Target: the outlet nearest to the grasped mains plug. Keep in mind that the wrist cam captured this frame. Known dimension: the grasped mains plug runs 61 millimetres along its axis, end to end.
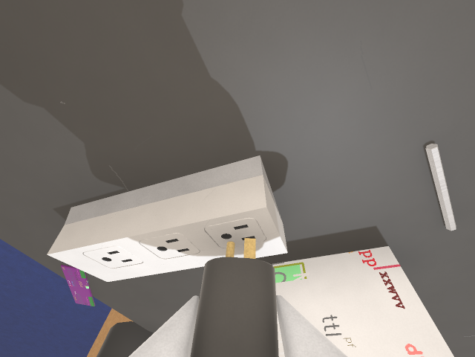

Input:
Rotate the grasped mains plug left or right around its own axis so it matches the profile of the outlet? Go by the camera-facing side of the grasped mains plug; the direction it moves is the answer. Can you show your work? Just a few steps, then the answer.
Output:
Across its tip, its midline runs from (227, 242) to (255, 243)
Matched to the outlet, that would run from (228, 244) to (254, 241)
So it's rolled about 20° right
Answer: left

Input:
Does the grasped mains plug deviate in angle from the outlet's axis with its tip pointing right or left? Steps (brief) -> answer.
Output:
Tip at (241, 243)
50 mm back along its center line: (235, 349)
If it were straight, that would be at (242, 349)
The difference has a component of 7.9 px left
At about 2.29 px/mm, that's 7.9 / 2.29 = 3.4 mm
Its rear end leans asin(3.4 / 50) = 4° that way, so its tip points right
Answer: right

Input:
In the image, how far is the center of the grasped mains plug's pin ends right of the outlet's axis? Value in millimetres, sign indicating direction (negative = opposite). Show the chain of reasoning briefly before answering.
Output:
Tip at (241, 243), outlet at (236, 234)
Gap along the axis ≈ 0.7 mm
Pushed straight in, it lands at (241, 242)
Its miss has a component of 4.8 px right
Scale that way ≈ 1.75 px/mm
Offset = 4.8 / 1.75 = 2.7 mm
Answer: +2.7

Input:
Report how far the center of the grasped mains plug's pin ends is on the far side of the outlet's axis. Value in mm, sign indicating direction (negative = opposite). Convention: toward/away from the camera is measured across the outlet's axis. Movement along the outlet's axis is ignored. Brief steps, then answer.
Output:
Tip at (241, 243), outlet at (236, 234)
Gap along the axis ≈ 0.7 mm
Pushed straight in, it lands at (241, 242)
Its miss has a component of 7.6 px away from the camera
Scale that way ≈ 0.87 px/mm
Offset = 7.6 / 0.87 = 8.7 mm
Answer: +8.7

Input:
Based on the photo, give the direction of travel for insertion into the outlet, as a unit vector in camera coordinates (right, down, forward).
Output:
[-0.01, -0.73, 0.69]

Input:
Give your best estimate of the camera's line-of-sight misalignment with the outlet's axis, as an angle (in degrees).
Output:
60°

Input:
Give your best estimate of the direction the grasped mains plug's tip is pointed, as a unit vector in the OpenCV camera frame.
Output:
[0.06, -0.74, 0.67]

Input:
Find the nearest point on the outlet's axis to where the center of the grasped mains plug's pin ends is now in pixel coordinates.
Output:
(236, 235)
